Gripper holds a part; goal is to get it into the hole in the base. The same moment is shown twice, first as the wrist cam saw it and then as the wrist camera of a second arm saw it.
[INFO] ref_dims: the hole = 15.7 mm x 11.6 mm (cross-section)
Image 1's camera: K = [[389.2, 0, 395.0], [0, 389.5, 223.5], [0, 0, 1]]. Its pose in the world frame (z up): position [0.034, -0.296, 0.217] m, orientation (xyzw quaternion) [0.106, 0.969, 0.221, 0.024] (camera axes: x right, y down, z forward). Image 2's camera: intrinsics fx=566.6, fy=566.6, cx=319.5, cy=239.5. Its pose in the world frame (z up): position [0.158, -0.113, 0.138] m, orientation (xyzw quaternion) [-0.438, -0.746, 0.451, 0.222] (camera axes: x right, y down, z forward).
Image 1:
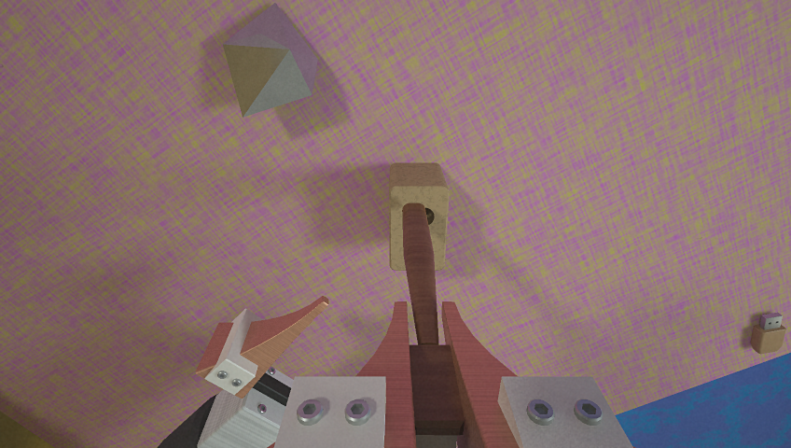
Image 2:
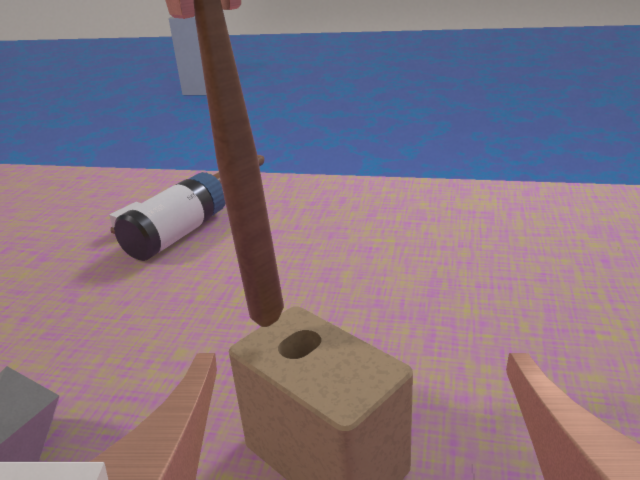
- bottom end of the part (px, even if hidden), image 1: [413, 207]
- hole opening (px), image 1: [420, 216]
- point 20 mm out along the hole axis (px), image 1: [422, 232]
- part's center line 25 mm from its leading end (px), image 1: [415, 225]
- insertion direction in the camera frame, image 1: [0.00, -0.43, 0.90]
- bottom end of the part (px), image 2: [268, 320]
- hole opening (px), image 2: [299, 344]
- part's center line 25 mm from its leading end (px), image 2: [256, 255]
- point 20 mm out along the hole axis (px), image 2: [294, 295]
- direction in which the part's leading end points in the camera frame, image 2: [0.12, 0.88, 0.45]
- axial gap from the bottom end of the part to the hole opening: 8.1 mm
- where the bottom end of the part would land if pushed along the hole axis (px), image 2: [271, 339]
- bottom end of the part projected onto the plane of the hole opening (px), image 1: [413, 202]

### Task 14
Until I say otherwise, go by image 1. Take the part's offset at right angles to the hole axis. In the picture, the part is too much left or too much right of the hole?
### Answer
Too much left

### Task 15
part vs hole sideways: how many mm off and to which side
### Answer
3.3 mm, left

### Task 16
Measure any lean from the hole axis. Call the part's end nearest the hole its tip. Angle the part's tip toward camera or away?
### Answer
toward

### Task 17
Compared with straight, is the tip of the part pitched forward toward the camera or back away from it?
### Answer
The tip is pitched back away from the camera.

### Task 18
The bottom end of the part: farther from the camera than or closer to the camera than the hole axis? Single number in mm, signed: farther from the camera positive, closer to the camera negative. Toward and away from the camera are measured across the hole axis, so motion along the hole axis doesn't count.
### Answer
-9.7

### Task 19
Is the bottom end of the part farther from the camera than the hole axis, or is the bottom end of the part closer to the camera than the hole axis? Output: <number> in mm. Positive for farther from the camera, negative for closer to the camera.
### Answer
-9.7

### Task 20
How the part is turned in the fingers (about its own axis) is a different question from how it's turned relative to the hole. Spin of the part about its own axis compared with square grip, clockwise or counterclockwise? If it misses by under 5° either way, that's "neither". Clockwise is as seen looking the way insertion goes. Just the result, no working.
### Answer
neither

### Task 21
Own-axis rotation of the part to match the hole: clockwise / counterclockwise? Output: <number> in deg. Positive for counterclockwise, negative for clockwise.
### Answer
0

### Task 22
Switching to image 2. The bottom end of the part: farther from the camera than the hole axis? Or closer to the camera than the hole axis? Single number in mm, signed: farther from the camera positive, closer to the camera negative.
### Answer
+4.2

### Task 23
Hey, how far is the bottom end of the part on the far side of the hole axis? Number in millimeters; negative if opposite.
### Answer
+4.2
